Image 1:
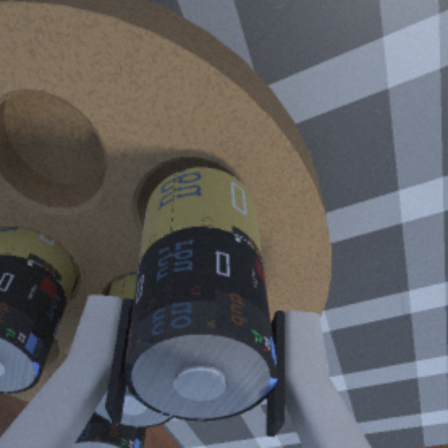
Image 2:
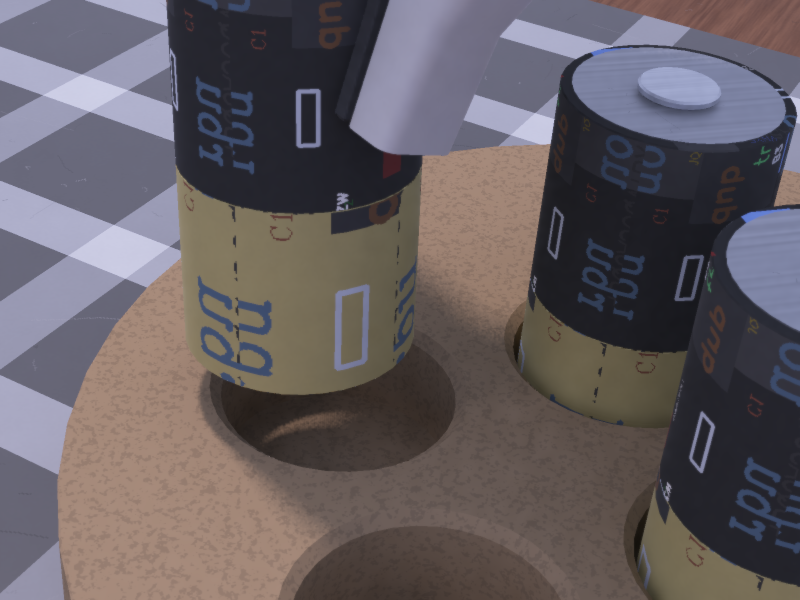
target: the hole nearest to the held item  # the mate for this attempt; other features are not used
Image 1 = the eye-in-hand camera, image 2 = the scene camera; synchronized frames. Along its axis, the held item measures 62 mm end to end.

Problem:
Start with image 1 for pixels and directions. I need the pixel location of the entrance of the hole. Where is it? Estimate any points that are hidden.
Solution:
(190, 214)

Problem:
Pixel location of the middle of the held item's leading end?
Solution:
(200, 219)

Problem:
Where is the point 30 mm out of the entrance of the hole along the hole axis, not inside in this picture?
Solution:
(182, 275)

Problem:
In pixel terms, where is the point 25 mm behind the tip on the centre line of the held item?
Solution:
(200, 273)

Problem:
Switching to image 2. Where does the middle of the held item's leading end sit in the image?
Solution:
(300, 329)

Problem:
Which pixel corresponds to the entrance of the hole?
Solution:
(339, 384)

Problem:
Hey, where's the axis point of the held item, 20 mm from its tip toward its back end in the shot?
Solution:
(299, 207)

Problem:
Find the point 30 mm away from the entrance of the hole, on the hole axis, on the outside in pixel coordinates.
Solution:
(349, 212)

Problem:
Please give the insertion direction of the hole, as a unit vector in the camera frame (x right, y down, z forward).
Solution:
[-0.07, 0.82, 0.57]

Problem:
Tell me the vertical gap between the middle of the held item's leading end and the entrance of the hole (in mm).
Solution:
10

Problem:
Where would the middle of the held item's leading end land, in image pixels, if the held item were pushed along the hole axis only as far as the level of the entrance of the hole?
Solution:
(298, 382)

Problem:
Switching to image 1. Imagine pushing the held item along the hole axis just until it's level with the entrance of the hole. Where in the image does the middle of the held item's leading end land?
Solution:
(202, 201)

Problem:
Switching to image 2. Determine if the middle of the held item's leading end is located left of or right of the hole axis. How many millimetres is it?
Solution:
6 mm left

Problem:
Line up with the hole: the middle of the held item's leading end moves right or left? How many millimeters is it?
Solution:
6 mm right

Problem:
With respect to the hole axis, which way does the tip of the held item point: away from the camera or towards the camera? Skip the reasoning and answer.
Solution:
towards

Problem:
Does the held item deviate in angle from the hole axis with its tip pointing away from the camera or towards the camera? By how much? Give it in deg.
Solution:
3° towards

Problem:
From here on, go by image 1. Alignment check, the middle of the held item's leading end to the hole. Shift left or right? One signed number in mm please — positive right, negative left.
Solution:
-3
